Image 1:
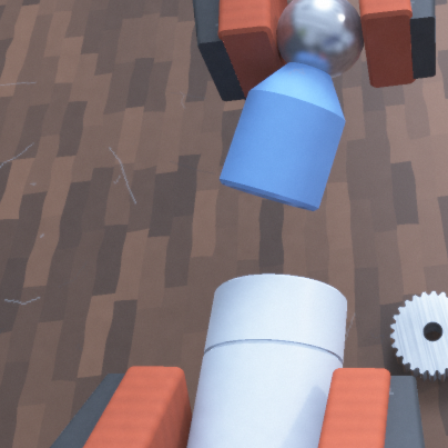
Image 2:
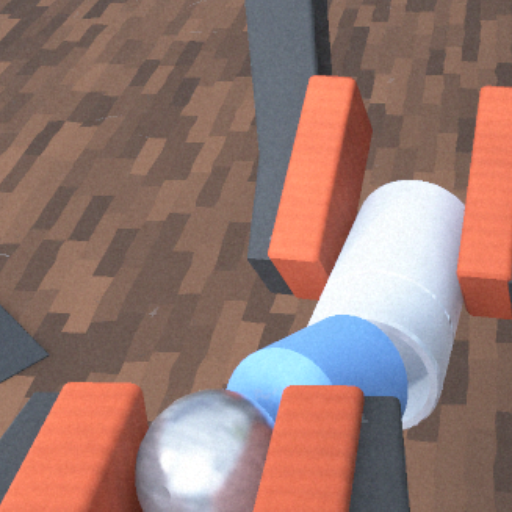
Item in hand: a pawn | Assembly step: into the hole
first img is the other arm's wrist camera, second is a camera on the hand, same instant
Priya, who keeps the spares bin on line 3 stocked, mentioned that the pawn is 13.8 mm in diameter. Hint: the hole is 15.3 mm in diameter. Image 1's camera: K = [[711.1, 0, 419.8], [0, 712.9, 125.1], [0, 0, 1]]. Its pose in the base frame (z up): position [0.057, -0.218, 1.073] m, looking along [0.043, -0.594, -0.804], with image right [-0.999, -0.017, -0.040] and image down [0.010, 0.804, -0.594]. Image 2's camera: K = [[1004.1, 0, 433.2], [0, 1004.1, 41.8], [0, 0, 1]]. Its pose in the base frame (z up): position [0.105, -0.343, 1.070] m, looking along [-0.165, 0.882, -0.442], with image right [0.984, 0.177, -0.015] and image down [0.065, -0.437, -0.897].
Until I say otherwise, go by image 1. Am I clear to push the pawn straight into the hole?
No. Tilt the pawn's tail end 10 deg left and 25 deg to the far side, pivoting on its leading end. Move the pawn 3.6 mm right and 8.6 mm to the far side. Then slide it straight in.
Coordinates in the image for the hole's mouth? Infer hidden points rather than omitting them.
(282, 297)
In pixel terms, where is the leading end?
(268, 197)
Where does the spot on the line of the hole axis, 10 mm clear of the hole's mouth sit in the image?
(290, 231)
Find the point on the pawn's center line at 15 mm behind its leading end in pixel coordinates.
(302, 93)
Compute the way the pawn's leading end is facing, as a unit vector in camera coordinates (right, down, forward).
[-0.27, 0.94, -0.19]
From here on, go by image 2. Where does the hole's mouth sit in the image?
(367, 377)
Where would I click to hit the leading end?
(352, 378)
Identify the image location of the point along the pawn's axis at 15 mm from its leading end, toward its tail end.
(270, 429)
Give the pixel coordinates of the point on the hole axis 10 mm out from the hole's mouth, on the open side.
(345, 439)
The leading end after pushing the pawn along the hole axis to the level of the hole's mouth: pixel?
(375, 315)
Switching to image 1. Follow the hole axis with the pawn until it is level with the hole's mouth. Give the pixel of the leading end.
(257, 272)
